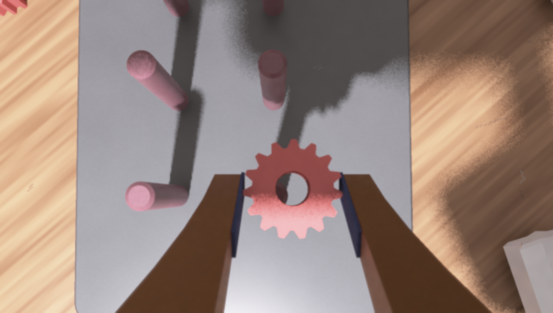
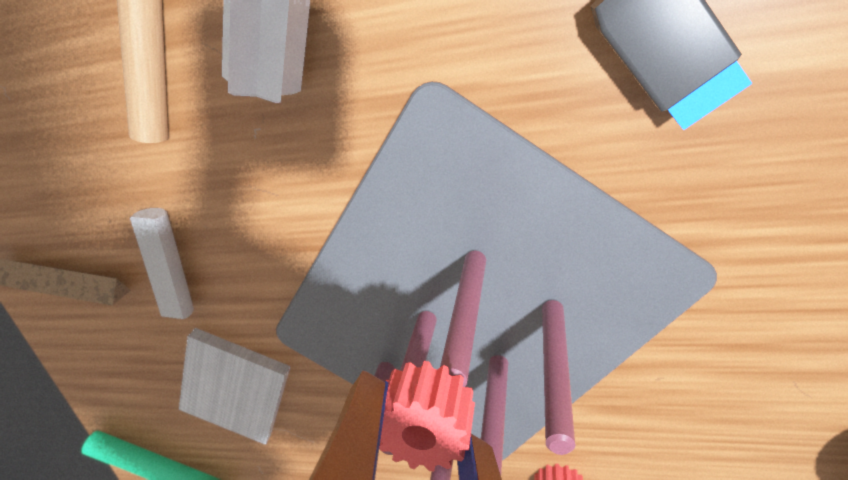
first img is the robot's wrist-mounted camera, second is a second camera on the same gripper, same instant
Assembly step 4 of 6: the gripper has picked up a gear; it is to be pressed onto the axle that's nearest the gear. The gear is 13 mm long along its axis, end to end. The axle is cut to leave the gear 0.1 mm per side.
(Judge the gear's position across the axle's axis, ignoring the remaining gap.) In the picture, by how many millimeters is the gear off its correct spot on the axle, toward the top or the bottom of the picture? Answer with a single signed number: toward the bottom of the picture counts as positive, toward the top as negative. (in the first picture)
-1.7 mm

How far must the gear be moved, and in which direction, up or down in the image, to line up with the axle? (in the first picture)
1.7 mm down
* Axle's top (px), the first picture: (273, 195)
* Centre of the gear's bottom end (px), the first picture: (291, 189)
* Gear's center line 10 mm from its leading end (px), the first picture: (292, 188)
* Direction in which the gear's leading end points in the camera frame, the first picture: [0.00, 0.06, 1.00]
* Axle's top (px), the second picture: (451, 382)
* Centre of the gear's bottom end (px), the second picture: (429, 396)
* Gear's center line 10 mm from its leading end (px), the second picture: (421, 426)
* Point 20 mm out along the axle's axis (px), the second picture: (439, 443)
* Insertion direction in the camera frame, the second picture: [0.19, -0.48, 0.86]
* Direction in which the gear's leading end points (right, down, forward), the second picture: [0.19, -0.48, 0.86]
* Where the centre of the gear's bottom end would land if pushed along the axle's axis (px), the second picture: (433, 377)
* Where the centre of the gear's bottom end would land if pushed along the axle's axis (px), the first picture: (290, 189)

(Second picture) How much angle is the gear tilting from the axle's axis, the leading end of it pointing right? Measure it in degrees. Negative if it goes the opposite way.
0

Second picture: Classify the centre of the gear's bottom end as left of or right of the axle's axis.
Left

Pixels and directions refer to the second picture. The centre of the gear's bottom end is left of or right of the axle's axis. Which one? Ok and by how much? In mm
Left, 5.1 mm

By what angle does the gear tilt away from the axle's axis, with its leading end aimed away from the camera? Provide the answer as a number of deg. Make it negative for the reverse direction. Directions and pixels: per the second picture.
0
